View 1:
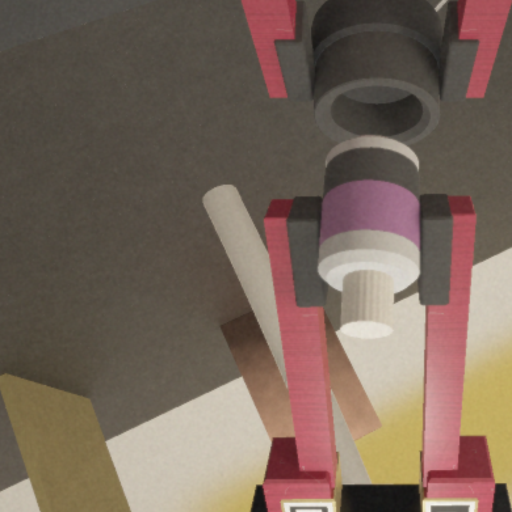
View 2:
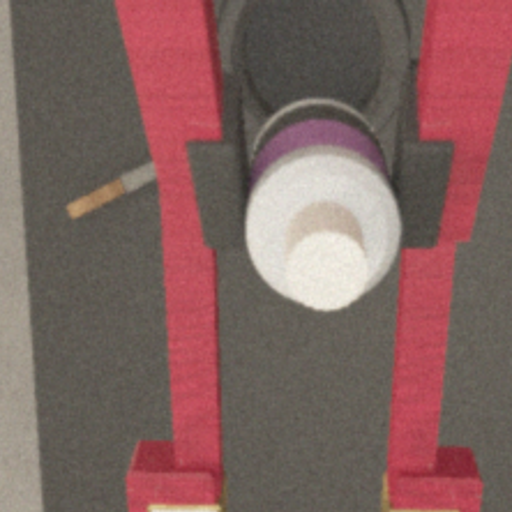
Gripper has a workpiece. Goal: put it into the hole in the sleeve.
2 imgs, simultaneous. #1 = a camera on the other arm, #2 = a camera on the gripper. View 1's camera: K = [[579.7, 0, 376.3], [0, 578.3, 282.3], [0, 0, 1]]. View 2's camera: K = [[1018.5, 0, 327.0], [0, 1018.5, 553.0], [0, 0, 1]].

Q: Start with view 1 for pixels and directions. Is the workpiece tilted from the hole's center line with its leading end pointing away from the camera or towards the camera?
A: away

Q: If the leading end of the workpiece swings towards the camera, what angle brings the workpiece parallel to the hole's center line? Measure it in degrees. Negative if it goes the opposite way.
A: 7

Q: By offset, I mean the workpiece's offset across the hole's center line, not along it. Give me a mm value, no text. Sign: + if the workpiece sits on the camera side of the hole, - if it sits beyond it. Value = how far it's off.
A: 14.4

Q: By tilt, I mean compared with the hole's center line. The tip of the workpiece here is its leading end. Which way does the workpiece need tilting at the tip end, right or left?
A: Left

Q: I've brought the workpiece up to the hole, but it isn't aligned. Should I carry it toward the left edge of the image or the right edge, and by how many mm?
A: The right edge, 1.1 mm

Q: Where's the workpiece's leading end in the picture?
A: (372, 159)

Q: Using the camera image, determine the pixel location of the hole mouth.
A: (376, 118)

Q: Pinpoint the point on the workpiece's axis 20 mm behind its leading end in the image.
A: (370, 229)

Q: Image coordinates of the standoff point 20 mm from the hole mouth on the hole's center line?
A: (376, 182)

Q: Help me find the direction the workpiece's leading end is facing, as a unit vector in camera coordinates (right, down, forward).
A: [0.03, -0.92, 0.40]

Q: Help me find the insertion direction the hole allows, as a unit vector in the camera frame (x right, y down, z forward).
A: [0.00, -0.96, 0.29]

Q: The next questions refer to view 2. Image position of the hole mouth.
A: (313, 59)

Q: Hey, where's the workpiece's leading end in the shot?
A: (317, 165)

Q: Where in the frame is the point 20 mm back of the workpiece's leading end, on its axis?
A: (321, 207)

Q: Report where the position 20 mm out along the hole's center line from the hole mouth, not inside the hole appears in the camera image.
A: (313, 74)

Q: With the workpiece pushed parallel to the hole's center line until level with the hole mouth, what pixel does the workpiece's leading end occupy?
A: (317, 142)

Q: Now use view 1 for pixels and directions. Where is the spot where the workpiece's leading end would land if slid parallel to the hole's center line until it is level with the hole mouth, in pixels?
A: (372, 87)

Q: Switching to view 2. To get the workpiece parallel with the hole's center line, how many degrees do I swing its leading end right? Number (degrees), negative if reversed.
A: 1
